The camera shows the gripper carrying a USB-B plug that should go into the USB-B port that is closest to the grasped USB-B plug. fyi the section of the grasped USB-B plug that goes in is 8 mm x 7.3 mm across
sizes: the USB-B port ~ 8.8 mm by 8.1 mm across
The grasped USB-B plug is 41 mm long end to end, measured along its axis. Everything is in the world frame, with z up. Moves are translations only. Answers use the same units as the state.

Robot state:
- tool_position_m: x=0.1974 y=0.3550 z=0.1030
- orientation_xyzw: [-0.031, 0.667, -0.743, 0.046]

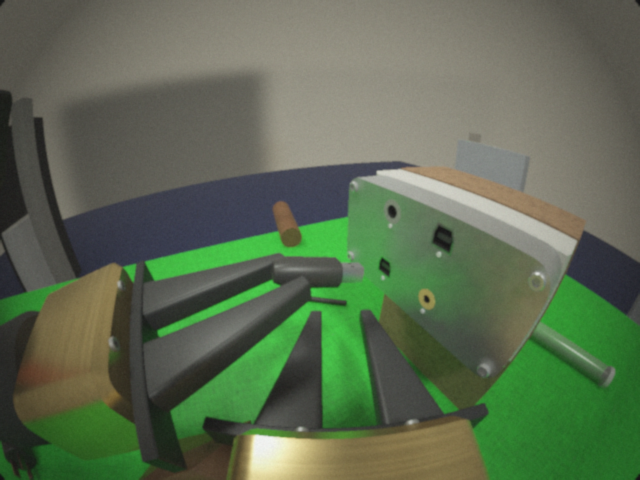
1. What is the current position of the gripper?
x=0.1974 y=0.3550 z=0.1030
